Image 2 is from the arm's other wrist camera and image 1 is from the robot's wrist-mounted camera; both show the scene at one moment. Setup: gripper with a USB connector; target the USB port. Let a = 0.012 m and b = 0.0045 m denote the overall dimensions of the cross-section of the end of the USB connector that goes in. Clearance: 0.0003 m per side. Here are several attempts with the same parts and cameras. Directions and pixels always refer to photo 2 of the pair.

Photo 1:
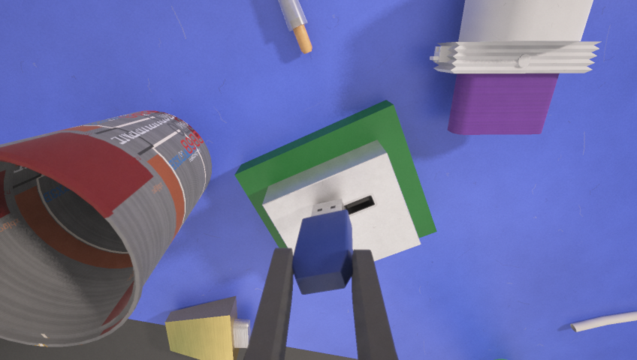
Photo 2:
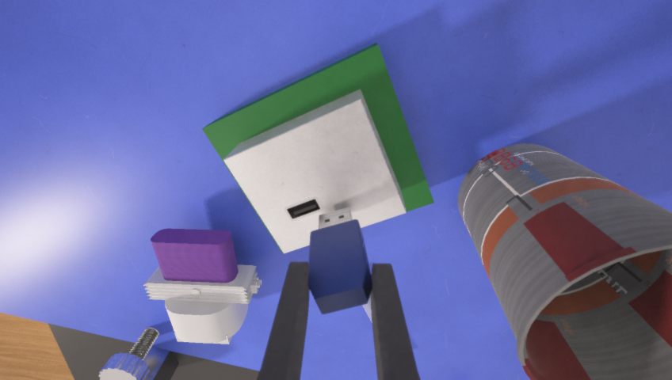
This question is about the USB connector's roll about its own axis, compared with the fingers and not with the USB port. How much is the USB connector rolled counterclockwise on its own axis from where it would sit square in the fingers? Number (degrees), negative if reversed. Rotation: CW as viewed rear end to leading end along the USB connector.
17
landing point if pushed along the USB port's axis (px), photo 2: [335, 212]
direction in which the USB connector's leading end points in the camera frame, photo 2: [-0.04, -0.45, 0.89]

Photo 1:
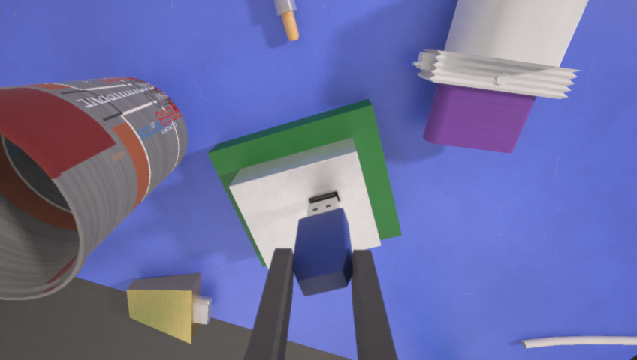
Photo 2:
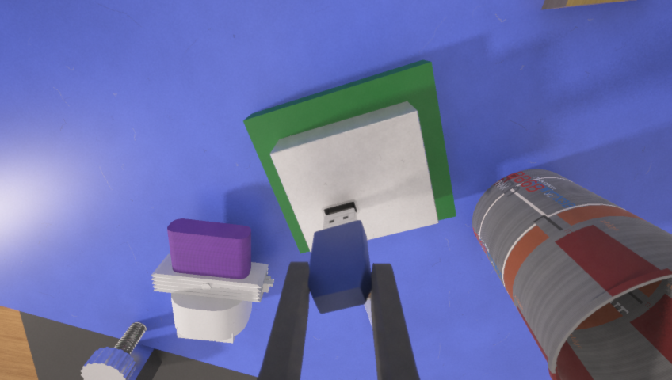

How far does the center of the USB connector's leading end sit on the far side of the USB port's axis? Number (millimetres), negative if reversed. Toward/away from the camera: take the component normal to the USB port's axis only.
0.0

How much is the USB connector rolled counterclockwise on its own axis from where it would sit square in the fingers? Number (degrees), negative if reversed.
19
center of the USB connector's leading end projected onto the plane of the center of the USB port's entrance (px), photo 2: [340, 210]
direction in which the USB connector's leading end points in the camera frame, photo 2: [0.02, -0.43, 0.90]

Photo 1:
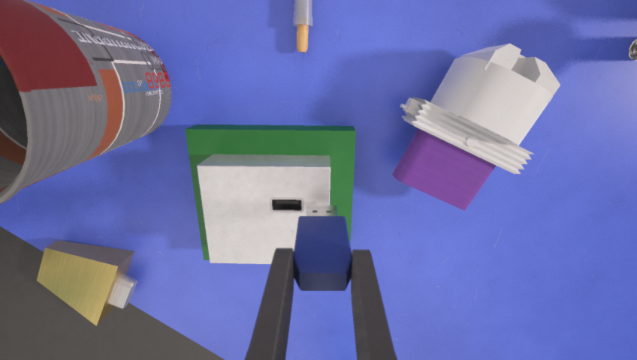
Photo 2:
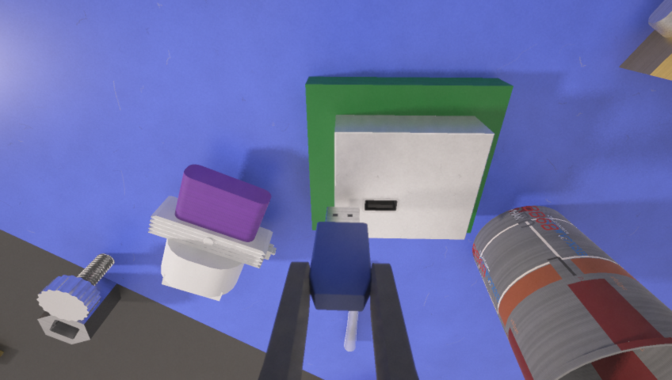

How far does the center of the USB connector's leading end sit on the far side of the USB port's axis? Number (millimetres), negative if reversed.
-1.7

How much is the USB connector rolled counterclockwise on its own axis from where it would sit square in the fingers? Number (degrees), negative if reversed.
0
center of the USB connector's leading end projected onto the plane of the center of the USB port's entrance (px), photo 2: [343, 204]
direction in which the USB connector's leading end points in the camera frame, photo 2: [0.04, -0.49, 0.87]
